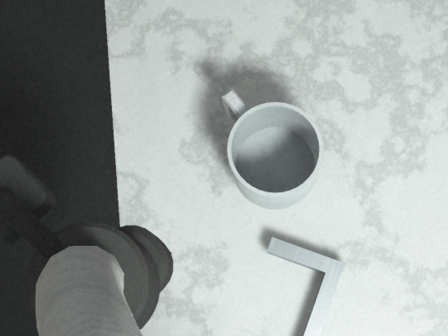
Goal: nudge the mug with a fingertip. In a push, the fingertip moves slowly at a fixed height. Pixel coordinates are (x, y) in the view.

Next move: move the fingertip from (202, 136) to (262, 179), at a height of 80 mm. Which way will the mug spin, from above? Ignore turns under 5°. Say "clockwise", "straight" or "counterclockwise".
counterclockwise
